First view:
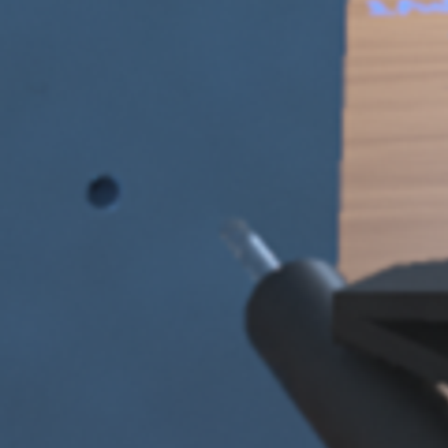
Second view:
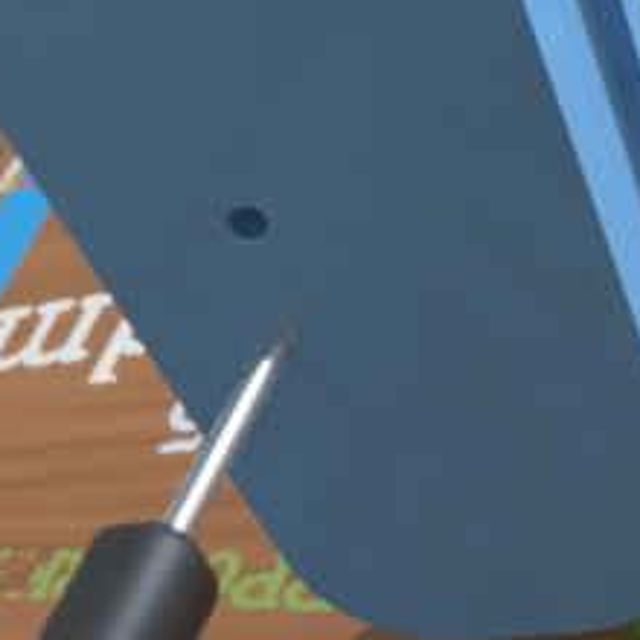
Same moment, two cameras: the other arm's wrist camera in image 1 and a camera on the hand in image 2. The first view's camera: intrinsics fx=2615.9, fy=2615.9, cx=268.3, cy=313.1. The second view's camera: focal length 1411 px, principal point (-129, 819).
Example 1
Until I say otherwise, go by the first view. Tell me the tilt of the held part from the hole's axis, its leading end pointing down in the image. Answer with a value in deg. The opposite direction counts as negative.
+2
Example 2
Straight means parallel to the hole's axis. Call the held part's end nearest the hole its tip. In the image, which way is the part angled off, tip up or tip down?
Tip down
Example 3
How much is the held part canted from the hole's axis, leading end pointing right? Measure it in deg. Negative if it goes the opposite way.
+7
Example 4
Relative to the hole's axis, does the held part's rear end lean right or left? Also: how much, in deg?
7° left
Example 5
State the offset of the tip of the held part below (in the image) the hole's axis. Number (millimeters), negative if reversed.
-0.2
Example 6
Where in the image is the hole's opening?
(104, 193)
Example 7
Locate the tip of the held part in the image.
(223, 218)
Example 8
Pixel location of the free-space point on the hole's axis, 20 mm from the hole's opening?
(180, 270)
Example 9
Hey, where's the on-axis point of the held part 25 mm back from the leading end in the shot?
(299, 313)
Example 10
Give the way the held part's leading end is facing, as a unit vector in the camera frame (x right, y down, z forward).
[-0.26, -0.34, 0.90]
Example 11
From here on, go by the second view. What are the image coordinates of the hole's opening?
(247, 226)
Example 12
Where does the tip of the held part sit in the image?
(301, 296)
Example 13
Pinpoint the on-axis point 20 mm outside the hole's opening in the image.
(172, 421)
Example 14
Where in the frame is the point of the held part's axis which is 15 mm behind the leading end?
(216, 454)
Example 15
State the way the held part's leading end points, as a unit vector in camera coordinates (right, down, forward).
[0.48, -0.83, 0.29]
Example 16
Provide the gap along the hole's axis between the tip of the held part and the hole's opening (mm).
10.3
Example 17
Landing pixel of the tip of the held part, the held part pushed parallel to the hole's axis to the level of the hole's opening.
(337, 194)
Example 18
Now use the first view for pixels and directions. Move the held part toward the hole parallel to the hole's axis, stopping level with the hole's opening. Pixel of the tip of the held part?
(182, 181)
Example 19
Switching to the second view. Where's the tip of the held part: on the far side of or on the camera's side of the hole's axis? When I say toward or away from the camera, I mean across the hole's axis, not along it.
camera's side
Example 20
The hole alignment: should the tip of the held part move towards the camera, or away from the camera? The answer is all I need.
away
